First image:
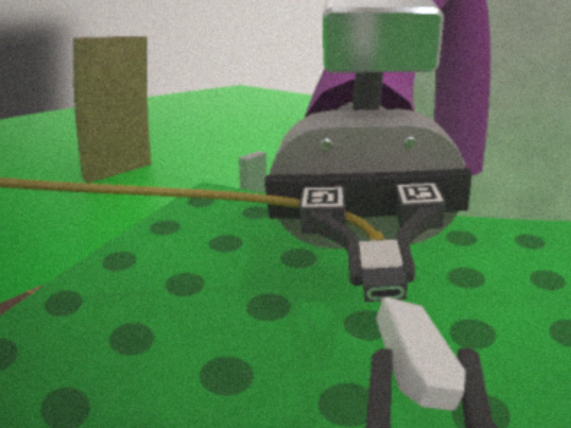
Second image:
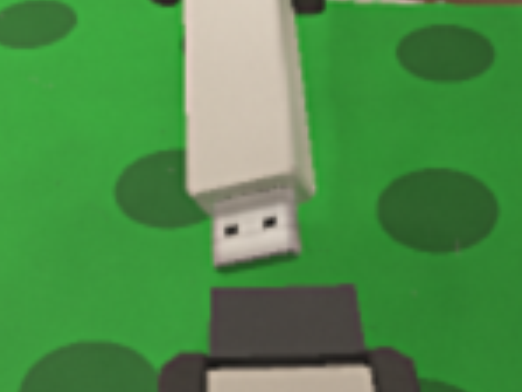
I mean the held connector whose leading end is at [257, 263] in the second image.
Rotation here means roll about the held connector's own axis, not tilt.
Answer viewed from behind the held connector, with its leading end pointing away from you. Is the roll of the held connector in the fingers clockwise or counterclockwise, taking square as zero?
clockwise
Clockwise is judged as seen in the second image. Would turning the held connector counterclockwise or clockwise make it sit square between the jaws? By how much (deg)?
clockwise, 19°
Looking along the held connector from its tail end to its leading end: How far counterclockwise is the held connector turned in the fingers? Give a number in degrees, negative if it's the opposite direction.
-19
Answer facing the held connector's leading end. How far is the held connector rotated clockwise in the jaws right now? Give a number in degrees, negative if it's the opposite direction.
-19
